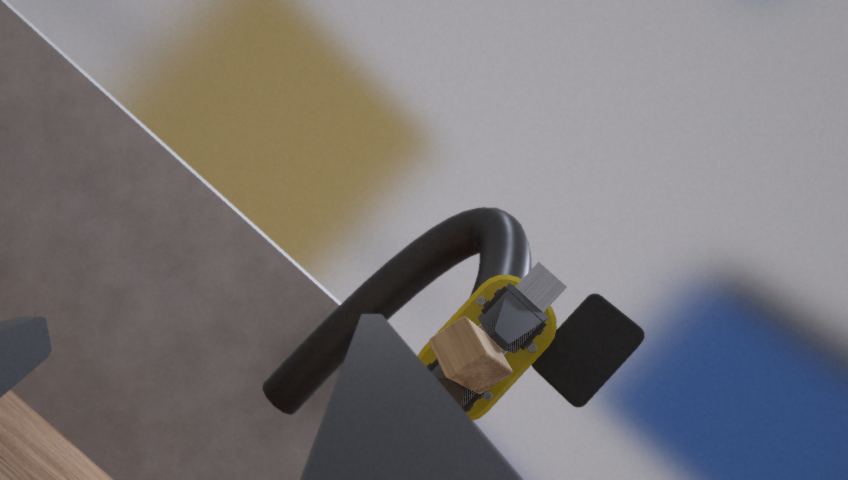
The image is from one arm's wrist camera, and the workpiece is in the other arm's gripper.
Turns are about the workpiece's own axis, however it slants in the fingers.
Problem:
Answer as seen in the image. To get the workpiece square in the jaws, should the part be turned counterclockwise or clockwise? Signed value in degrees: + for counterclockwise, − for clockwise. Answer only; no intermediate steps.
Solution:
15
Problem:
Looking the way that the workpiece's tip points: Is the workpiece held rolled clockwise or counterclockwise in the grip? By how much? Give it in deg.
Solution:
15° counterclockwise
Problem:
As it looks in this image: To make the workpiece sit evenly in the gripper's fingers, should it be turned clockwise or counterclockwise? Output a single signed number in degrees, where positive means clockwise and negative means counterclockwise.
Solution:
-15
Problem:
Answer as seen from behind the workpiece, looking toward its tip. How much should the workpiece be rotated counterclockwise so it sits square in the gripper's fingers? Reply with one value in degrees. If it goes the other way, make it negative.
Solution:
-15
